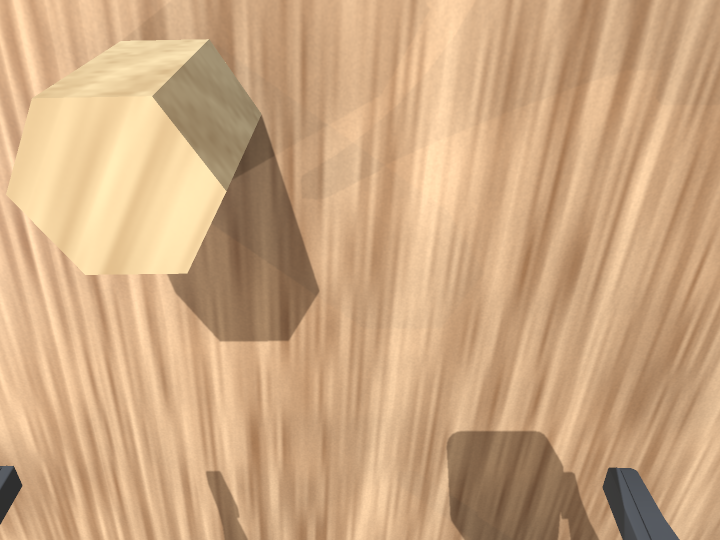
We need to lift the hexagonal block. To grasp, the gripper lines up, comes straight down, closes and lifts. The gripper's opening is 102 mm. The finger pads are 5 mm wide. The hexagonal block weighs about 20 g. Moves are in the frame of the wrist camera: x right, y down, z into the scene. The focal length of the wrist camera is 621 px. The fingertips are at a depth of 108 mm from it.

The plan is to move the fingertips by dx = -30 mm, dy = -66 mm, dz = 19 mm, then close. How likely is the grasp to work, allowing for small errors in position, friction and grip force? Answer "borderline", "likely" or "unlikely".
borderline

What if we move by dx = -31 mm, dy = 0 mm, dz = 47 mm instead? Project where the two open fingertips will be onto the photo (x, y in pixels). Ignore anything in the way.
(1, 412) and (407, 413)
